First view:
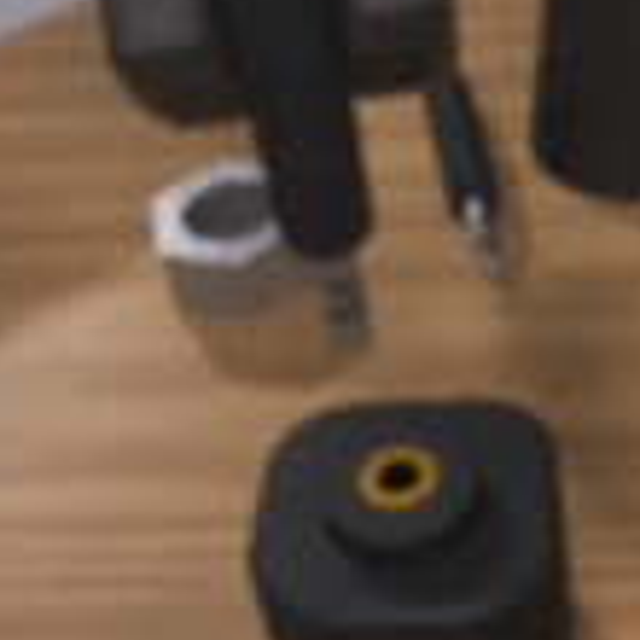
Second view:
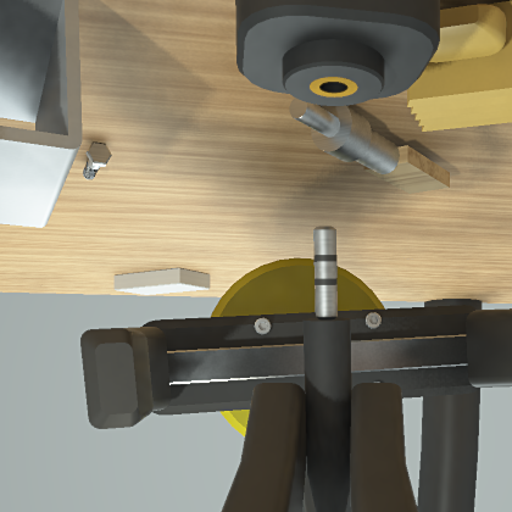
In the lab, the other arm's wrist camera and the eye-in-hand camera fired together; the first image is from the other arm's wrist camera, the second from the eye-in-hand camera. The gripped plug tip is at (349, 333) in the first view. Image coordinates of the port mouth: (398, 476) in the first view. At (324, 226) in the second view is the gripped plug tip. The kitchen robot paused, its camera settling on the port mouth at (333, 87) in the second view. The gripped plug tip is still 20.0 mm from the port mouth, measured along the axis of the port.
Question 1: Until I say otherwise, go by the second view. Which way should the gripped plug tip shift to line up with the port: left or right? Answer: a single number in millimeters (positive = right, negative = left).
1.5
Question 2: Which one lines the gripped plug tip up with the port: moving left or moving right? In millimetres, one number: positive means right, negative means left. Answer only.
1.5
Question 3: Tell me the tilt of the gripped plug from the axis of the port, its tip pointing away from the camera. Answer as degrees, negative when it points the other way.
-10
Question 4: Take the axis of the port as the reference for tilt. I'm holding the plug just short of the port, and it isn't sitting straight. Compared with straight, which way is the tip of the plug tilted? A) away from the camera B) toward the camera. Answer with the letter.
B
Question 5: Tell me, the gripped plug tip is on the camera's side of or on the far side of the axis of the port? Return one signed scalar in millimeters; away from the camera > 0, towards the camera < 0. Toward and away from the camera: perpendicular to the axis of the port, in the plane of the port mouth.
1.6
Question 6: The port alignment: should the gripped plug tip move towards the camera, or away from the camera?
Towards
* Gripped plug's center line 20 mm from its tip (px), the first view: (315, 171)
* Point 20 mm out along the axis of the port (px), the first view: (367, 317)
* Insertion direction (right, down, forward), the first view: [0.06, 0.76, 0.65]
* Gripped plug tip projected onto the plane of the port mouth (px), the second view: (323, 91)
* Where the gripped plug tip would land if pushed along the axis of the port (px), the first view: (383, 492)
